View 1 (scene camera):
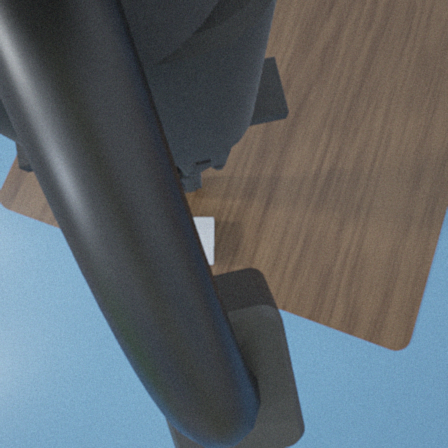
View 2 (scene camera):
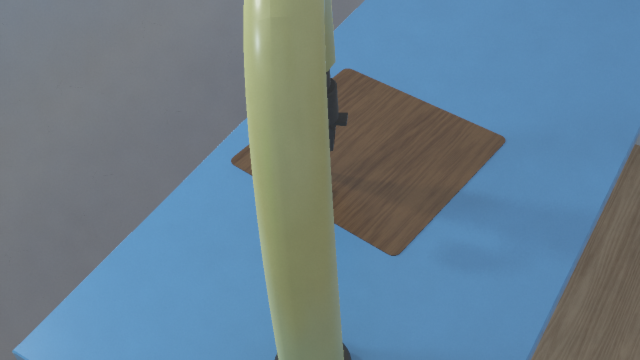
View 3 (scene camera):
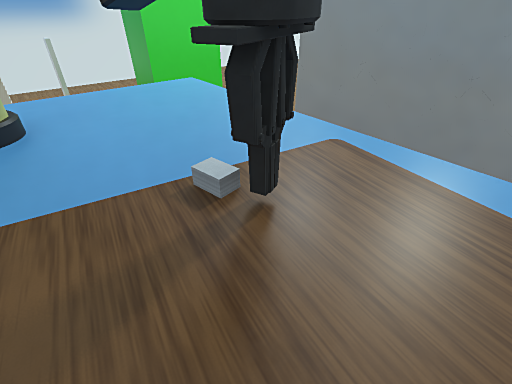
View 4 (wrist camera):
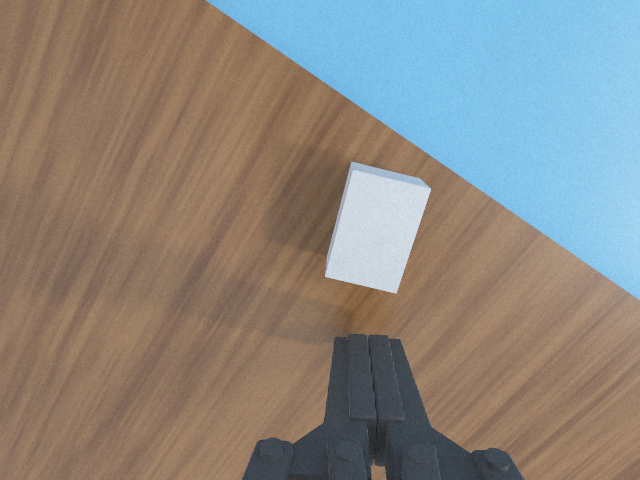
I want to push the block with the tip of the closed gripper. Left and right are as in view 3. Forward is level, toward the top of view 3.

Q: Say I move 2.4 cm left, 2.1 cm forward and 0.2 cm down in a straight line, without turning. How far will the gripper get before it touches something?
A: About 1.8 cm
